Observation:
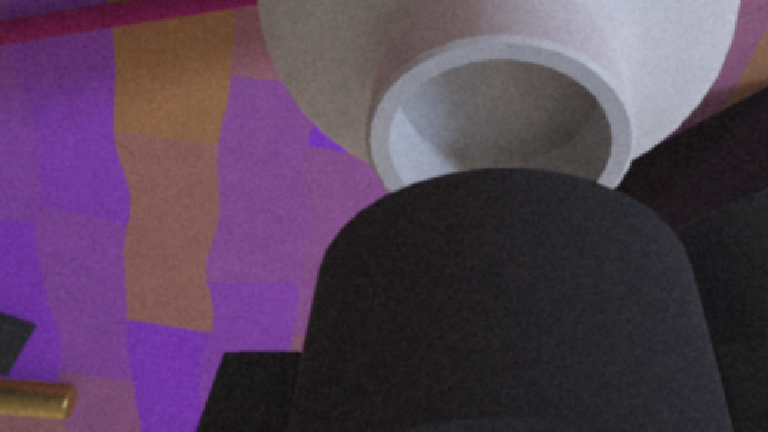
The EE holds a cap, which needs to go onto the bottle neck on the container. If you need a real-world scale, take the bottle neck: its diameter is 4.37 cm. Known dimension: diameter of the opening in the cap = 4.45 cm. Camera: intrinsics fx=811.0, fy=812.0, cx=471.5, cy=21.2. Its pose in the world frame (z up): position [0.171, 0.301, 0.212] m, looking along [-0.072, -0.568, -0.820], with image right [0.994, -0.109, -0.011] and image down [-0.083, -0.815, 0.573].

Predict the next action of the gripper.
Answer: It's lined up and straight, so guide it straight on.
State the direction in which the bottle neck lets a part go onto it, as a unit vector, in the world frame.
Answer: [0.00, 0.00, -1.00]
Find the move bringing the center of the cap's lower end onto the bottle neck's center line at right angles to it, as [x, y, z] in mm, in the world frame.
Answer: [0.0, 0.0, 0.0]
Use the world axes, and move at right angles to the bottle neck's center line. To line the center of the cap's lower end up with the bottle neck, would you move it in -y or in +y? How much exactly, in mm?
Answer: 0.0 mm
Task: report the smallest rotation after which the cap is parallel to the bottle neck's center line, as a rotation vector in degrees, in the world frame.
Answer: [0, 0, 0]
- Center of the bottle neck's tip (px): (500, 147)
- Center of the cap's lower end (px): (504, 299)
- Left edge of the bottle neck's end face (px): (371, 150)
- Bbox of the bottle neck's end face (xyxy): [370, 42, 630, 234]
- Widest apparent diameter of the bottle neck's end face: 261 px
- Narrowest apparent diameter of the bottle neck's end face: 191 px
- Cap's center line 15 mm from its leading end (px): (506, 409)
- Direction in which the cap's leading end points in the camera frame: [0.01, -0.57, 0.82]
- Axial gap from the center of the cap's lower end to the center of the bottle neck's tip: 28.6 mm
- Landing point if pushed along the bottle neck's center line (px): (500, 147)
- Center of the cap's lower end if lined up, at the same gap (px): (504, 299)
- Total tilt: 0°
